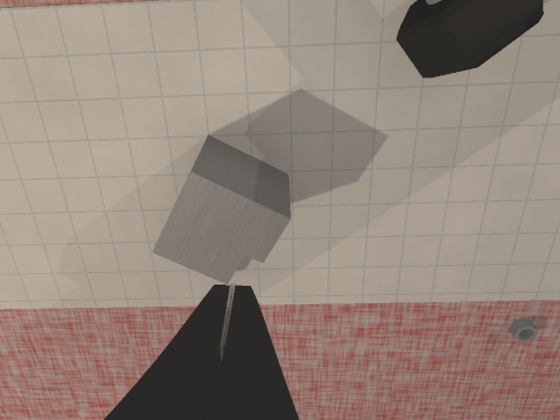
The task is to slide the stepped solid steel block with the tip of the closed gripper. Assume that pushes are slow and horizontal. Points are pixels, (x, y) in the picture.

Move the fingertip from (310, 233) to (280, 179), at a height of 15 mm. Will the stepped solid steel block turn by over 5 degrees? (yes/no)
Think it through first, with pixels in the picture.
In the picture, it goes mostly up.
The center of mass is at (225, 207). Projected to the push's height, it's at (227, 201).
The push's line passes right of the center of mass.
Pushing up, right of the center of mass, turns it counterclockwise.
Answer: yes
